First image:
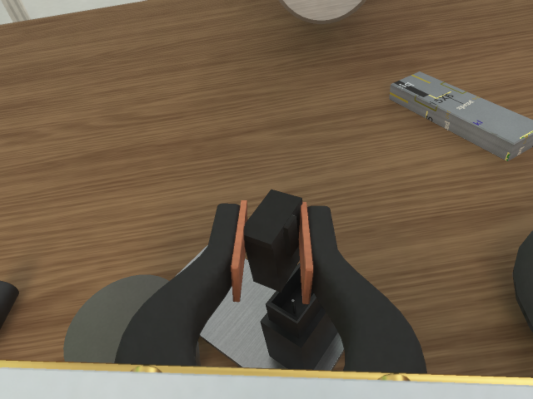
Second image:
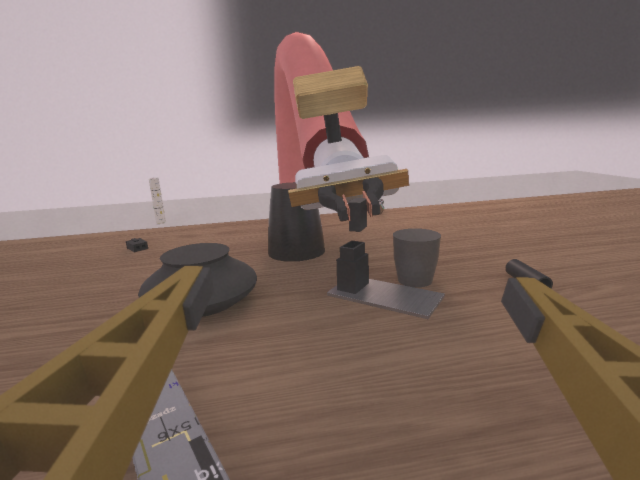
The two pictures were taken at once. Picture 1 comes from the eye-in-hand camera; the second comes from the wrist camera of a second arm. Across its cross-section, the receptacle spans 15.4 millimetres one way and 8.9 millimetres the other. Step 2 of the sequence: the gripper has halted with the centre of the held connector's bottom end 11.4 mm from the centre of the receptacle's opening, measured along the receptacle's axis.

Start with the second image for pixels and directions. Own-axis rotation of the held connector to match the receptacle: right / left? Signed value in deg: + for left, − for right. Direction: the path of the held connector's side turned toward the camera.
8

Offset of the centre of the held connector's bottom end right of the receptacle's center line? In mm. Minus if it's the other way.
4

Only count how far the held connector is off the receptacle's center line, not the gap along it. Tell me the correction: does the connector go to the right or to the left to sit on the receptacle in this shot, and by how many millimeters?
To the left, 4 millimeters

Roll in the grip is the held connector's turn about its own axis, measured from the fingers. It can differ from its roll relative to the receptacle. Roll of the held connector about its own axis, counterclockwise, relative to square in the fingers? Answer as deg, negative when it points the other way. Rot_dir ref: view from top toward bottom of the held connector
-27
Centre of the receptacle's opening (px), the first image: (298, 290)
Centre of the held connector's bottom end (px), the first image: (279, 266)
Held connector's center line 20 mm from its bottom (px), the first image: (271, 217)
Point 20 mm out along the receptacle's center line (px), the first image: (293, 247)
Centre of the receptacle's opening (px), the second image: (352, 244)
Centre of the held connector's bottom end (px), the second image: (358, 229)
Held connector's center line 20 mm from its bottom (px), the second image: (357, 201)
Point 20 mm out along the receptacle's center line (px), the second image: (351, 217)
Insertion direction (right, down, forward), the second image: [0.04, 0.96, 0.29]
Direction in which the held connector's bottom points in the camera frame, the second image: [0.04, 0.96, 0.29]
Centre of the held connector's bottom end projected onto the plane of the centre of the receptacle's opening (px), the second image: (358, 244)
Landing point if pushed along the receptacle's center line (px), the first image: (283, 289)

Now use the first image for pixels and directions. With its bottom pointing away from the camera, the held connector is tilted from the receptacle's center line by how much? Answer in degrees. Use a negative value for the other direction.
0

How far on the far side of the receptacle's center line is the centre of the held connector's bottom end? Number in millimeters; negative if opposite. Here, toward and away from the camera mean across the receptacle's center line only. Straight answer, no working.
1

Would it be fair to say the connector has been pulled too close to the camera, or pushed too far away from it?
pushed
